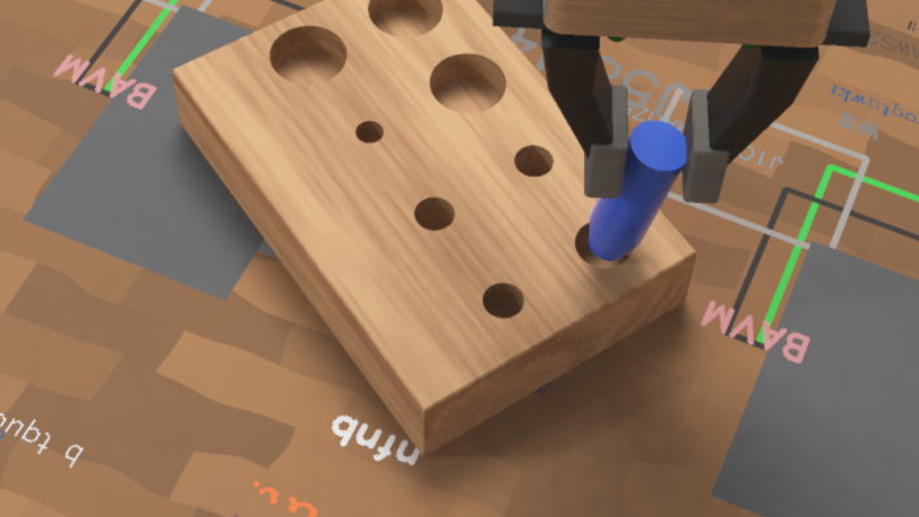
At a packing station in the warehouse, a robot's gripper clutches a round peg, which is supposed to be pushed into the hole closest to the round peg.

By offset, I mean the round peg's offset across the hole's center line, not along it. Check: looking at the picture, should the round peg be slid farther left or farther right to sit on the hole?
Farther left
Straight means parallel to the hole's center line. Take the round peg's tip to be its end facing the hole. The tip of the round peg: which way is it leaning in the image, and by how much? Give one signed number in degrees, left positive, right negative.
11°
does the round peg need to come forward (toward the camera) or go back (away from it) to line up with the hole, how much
back, 0.9 mm
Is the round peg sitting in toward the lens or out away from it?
in
